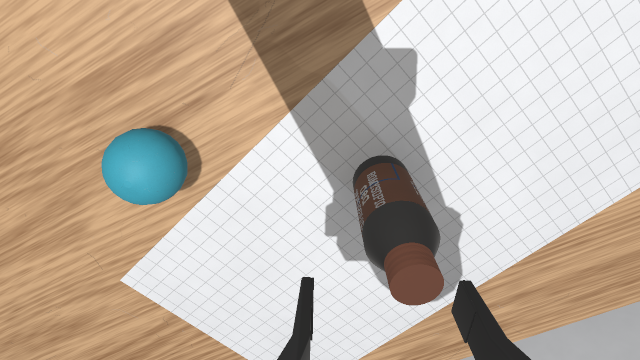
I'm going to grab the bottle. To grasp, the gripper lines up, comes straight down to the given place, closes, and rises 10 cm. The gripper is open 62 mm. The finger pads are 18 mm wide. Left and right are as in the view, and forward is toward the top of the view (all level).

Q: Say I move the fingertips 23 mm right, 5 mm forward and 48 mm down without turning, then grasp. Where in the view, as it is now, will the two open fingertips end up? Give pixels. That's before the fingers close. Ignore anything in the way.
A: [357, 222] and [468, 224]

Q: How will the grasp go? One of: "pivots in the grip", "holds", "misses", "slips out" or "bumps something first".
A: slips out
